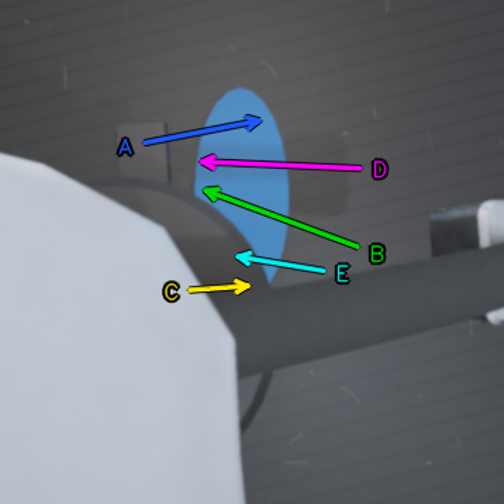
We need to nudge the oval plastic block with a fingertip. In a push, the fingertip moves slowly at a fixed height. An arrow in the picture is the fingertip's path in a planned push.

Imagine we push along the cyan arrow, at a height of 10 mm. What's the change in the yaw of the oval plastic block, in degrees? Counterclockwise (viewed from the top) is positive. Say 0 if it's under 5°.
-22
